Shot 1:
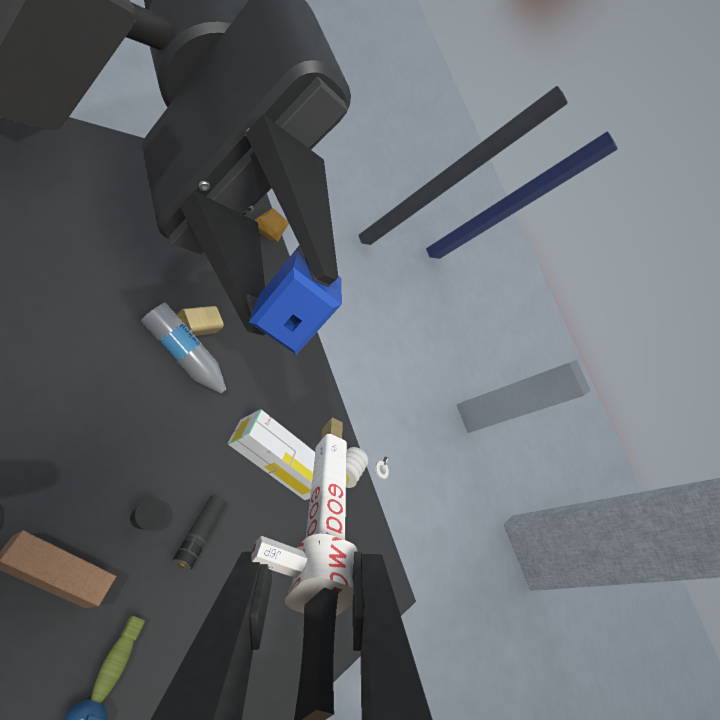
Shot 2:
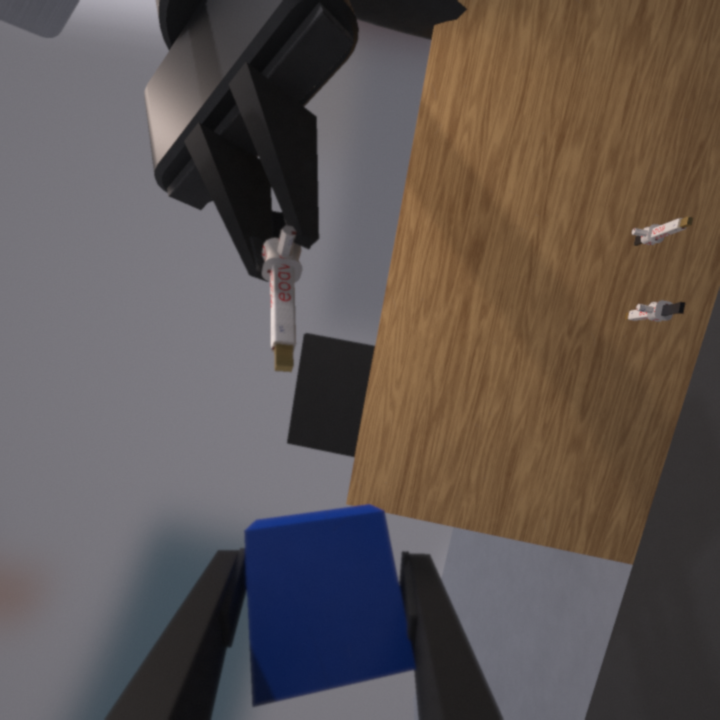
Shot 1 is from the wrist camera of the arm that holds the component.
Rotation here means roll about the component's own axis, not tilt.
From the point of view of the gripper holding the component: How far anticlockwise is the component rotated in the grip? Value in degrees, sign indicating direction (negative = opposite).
-30.1

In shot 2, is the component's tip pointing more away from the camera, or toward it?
toward

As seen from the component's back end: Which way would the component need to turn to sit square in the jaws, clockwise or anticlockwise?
anticlockwise
